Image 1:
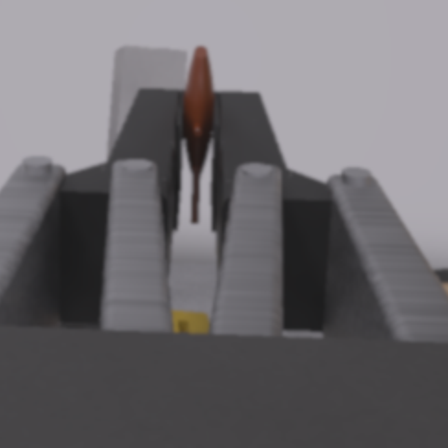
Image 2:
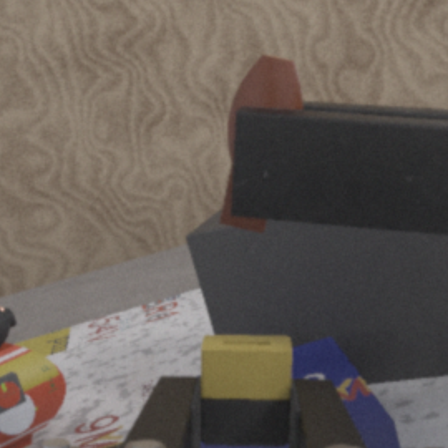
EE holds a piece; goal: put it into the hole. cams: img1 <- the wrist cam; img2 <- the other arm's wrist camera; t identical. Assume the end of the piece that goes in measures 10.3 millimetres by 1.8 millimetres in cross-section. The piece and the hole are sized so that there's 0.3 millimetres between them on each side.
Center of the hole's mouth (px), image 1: (184, 332)
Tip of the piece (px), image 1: (195, 211)
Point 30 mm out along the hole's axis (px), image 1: (203, 203)
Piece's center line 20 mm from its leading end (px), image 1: (198, 128)
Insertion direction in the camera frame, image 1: [-0.14, 0.97, 0.18]
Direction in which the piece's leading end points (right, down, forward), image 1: [-0.03, 0.93, 0.37]
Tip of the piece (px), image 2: (241, 227)
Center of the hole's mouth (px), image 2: (246, 342)
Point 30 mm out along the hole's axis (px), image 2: (249, 215)
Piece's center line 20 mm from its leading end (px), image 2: (260, 139)
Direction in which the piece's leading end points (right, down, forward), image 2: [-0.20, 0.91, 0.37]
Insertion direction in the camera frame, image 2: [-0.02, 0.97, 0.26]
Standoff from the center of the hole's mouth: 27 mm
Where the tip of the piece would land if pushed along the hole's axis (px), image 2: (239, 344)
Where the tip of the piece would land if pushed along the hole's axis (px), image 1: (178, 328)

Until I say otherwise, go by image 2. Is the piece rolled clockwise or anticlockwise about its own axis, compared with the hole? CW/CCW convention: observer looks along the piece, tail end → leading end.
Clockwise

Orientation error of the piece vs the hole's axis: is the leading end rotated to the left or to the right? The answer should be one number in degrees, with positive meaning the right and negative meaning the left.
-11

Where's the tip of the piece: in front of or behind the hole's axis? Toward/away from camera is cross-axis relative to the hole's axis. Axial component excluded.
In front

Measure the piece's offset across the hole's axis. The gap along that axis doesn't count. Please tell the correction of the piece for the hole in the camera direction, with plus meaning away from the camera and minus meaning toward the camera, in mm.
+1 mm

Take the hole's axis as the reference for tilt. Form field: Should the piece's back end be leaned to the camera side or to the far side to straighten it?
The back end should be leaned 7° to the far side.

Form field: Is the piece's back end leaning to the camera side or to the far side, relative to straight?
The back end leans 7° to the camera side.
